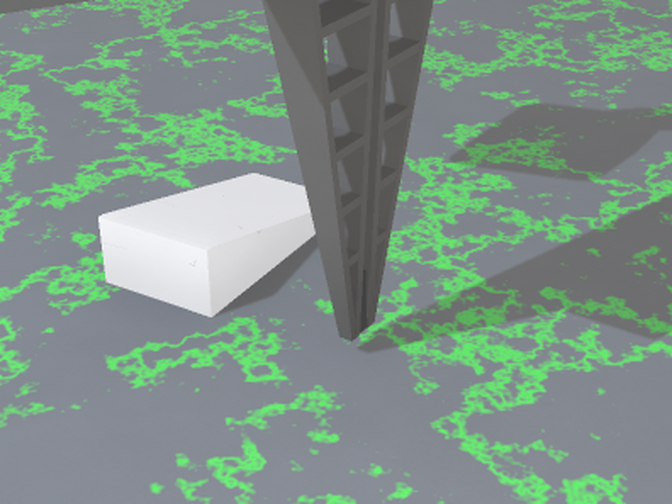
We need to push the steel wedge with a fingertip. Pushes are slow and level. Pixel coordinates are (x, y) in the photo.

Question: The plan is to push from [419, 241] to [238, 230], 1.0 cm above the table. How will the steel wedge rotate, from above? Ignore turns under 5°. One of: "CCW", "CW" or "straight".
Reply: straight
